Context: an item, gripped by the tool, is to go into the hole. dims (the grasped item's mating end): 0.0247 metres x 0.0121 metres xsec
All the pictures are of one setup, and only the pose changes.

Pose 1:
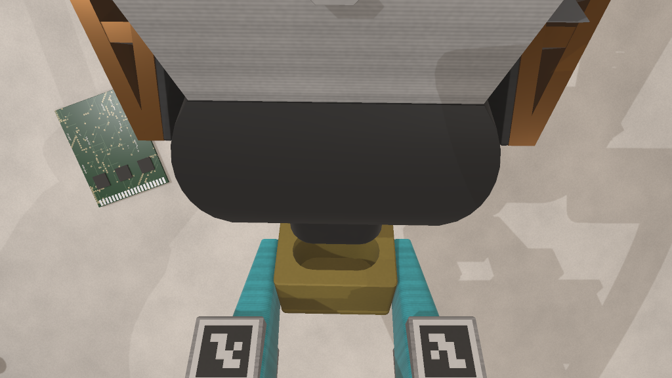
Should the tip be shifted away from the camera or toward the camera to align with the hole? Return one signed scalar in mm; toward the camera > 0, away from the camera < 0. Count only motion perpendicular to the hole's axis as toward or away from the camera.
0.0
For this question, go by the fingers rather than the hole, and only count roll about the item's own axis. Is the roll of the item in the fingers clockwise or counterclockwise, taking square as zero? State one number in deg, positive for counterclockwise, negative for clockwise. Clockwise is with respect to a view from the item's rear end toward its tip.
0.0
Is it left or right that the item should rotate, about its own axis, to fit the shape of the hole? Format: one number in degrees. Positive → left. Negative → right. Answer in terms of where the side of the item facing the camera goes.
0.0
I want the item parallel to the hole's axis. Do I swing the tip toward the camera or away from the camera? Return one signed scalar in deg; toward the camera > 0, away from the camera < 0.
0.0
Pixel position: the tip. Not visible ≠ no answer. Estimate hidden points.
(336,225)
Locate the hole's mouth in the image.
(336,249)
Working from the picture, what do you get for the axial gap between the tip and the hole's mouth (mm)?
13.5 mm

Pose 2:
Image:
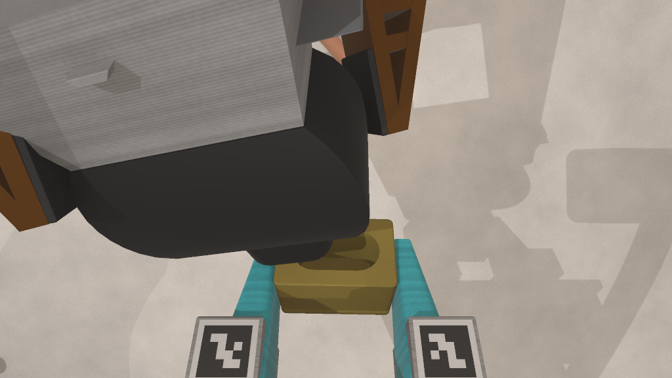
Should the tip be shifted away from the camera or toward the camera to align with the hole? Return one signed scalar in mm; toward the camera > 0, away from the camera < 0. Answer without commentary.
-0.5
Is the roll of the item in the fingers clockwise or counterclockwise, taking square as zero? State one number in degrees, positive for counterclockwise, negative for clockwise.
-23.6
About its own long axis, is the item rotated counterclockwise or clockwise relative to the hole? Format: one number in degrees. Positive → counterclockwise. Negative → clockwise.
-0.6
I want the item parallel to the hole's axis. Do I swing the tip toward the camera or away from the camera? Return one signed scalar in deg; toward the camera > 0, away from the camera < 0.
-2.4
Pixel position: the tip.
(293,245)
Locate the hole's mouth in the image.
(336,249)
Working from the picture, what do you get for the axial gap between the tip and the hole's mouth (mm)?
5.8 mm

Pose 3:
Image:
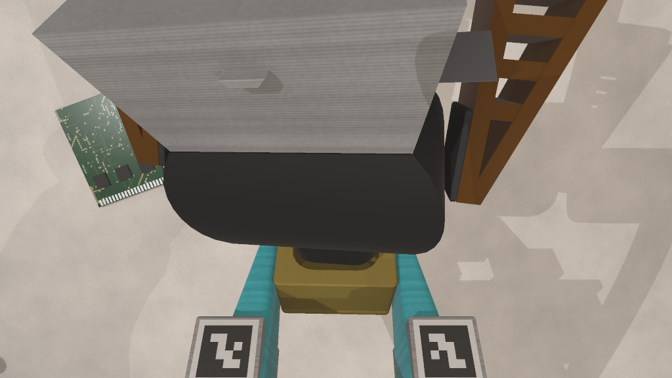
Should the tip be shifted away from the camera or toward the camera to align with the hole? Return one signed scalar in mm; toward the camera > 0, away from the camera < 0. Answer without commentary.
0.0
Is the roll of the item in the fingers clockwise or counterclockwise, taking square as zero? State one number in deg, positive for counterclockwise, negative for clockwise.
0.1
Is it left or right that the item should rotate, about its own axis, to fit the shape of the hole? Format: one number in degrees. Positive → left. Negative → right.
-7.7
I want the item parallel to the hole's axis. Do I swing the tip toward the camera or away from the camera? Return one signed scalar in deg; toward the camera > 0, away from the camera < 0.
-0.6
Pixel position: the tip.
(336,246)
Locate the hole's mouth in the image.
(336,249)
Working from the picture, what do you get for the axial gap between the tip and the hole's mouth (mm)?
2.0 mm

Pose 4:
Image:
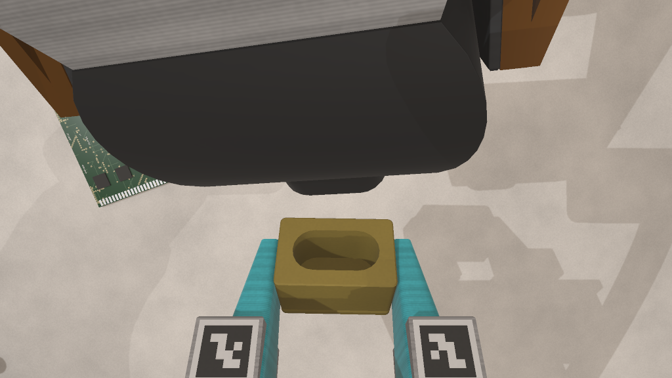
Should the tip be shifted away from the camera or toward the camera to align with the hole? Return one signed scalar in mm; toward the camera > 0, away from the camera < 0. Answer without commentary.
3.4
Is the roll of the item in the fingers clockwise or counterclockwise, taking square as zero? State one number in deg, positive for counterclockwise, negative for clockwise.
0.0
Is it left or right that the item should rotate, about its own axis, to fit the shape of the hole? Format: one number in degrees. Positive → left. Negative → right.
-2.5
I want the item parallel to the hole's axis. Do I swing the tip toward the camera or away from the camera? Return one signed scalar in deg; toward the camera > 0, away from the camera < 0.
11.9
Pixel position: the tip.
(336,172)
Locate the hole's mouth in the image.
(336,249)
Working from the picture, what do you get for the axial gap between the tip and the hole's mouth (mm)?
32.2 mm

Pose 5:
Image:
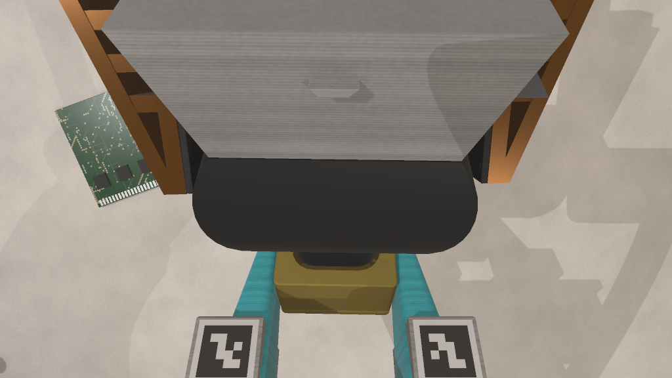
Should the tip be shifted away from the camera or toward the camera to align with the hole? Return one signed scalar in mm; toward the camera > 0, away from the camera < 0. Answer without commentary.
0.2
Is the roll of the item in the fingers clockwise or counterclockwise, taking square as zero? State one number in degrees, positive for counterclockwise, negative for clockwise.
-3.6
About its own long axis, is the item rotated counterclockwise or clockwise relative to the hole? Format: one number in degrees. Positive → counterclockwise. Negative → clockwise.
0.0
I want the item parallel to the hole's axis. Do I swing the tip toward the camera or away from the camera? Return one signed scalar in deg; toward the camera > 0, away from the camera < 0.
0.1
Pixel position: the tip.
(335,248)
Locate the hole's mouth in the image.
(336,249)
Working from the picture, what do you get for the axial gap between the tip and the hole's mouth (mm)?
0.2 mm

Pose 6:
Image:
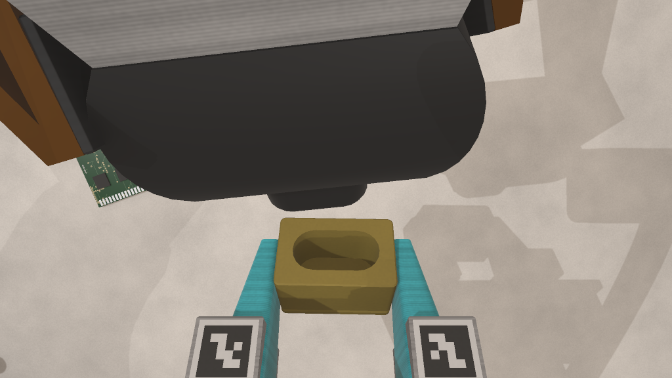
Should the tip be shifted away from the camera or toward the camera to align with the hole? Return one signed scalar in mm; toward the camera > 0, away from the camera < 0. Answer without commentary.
2.1
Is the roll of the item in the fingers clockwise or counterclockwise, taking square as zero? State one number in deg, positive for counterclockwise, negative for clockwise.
-17.8
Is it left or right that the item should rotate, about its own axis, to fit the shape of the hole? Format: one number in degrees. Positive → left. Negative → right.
5.0
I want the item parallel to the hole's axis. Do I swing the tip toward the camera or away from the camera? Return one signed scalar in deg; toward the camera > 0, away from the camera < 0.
6.7
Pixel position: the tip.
(317,188)
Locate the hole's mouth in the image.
(336,249)
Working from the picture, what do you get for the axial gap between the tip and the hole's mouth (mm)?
27.6 mm

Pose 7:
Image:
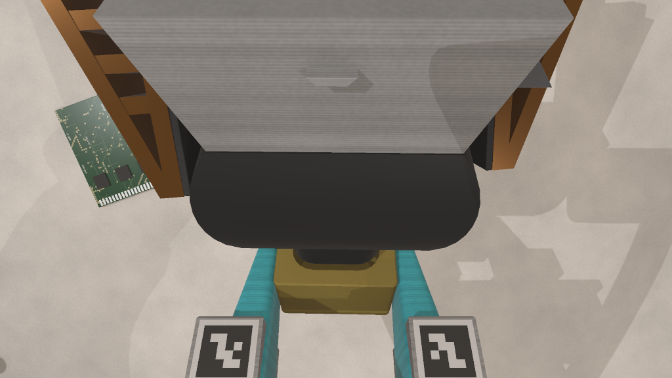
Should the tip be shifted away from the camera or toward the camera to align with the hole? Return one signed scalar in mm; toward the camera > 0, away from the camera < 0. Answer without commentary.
0.0
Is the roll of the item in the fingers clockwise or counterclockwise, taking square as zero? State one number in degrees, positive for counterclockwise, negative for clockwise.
-7.0
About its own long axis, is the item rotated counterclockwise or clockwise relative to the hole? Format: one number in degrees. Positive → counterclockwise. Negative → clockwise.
0.0
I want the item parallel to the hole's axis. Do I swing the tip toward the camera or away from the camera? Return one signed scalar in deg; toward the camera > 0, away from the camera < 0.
-0.1
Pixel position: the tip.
(336,246)
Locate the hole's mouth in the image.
(336,249)
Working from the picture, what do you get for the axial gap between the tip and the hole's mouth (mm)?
1.9 mm
